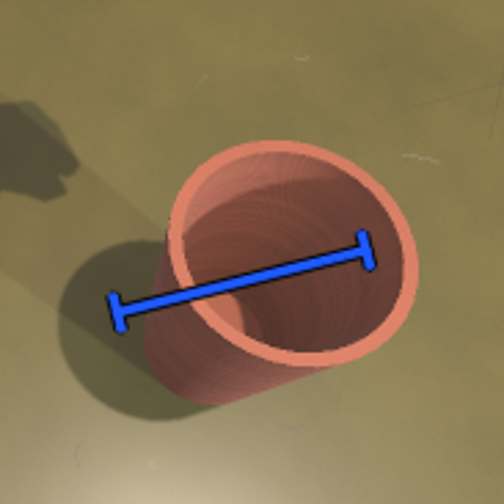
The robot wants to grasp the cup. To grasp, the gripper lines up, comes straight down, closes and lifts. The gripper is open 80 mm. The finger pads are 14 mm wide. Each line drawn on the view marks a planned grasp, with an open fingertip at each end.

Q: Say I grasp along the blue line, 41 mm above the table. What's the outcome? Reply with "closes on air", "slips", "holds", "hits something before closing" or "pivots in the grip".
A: holds
